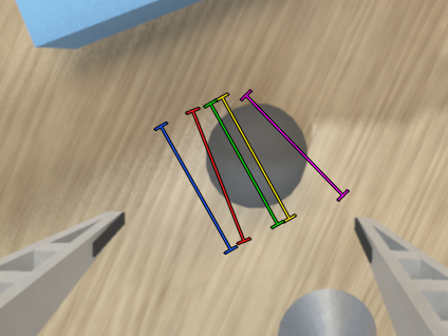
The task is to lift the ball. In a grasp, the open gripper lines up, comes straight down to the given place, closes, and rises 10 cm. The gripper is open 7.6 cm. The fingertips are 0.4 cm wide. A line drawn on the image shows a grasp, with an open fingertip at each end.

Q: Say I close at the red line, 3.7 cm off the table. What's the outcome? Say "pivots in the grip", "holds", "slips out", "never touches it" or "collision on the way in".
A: slips out
